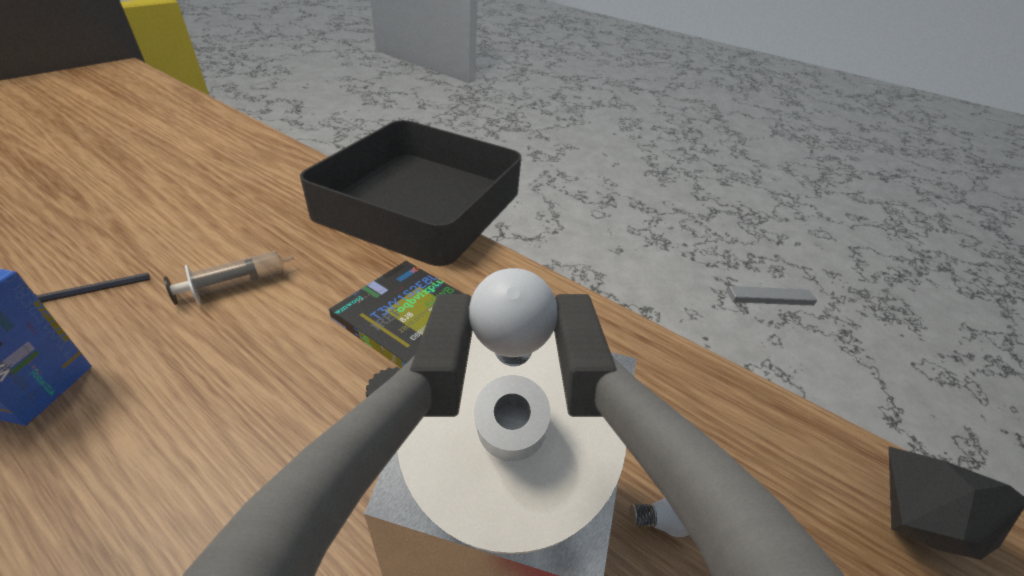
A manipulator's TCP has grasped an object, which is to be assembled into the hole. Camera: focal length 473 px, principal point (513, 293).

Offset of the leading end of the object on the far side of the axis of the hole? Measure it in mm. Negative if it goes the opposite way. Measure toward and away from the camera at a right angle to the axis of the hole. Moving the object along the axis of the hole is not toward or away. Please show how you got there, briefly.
Leading end at (513, 347), hole at (512, 411)
Gap along the axis ≈ 34.4 mm
Pushed straight in, it lands at (513, 388)
Its miss has a component of 22.9 px further from the camera
Scale that way ≈ 2.76 px/mm
Offset = 22.9 / 2.76 = 8.3 mm
=> 8.3
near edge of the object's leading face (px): (513, 366)
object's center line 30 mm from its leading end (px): (513, 304)
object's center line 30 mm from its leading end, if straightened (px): (513, 295)
